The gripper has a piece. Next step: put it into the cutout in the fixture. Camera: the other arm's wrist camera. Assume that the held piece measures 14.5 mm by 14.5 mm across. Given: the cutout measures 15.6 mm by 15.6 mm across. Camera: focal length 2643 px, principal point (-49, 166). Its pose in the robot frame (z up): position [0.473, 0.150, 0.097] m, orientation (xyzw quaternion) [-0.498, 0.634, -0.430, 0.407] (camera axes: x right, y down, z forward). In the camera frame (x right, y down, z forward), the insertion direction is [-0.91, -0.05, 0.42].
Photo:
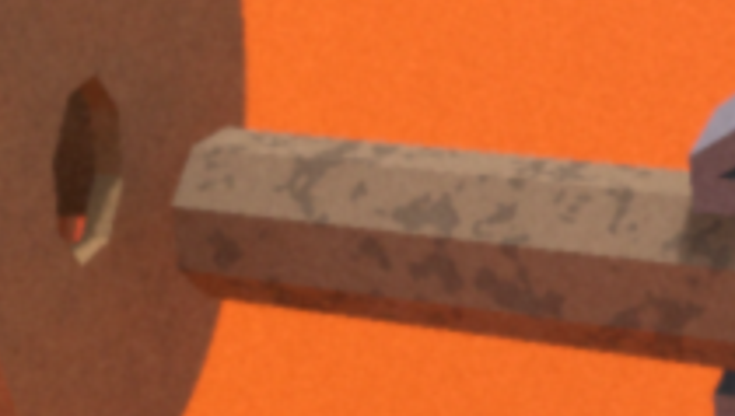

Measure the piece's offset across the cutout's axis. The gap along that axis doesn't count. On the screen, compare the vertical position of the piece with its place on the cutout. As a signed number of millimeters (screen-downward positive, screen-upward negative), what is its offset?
+3.3 mm

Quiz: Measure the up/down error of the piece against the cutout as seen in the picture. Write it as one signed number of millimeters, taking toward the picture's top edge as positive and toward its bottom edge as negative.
-3.3 mm

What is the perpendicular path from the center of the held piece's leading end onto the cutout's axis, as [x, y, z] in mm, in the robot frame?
[-8.8, 6.1, 7.3]

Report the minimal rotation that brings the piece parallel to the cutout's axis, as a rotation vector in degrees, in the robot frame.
[1, -1, 12]

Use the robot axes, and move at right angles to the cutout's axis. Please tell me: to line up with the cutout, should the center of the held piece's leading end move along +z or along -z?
+z

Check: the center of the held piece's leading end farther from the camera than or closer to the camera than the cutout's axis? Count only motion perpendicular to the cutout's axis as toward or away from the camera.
farther

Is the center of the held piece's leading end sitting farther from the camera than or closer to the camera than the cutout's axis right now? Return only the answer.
farther

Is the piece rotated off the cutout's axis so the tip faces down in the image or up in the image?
up

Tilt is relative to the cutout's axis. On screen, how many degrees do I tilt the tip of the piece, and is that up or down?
3°, down

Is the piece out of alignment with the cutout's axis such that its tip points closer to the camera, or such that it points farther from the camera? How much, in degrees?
farther, 12 degrees

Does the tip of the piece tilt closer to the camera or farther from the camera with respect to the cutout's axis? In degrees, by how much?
farther, 12 degrees

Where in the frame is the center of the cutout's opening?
(89, 168)

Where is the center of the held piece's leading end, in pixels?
(216, 212)

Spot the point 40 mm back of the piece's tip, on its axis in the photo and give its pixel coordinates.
(634, 261)

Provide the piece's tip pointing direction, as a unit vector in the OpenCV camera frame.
[-0.80, -0.09, 0.59]

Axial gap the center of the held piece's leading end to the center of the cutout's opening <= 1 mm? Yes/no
no

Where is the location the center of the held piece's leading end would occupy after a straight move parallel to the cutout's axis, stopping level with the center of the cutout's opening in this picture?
(137, 208)

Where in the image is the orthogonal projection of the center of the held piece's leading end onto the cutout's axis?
(171, 172)
